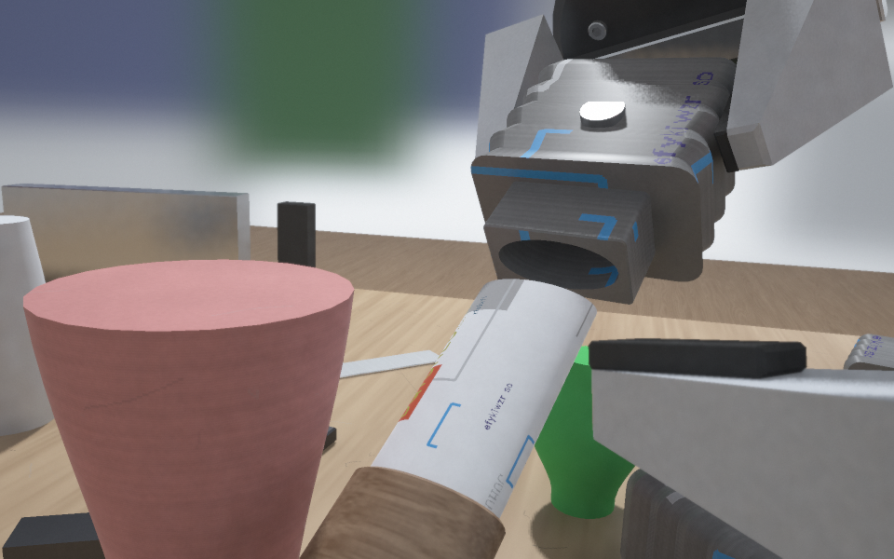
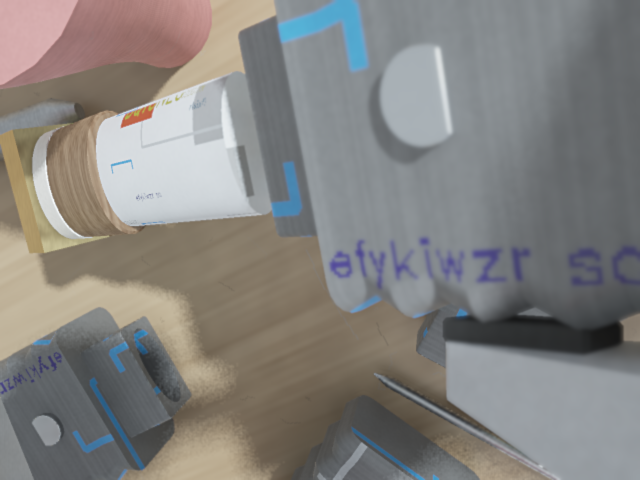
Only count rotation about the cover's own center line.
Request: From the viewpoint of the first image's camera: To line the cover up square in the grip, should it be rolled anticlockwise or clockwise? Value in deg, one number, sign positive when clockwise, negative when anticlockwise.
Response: -15
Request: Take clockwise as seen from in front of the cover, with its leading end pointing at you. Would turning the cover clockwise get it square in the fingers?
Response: no
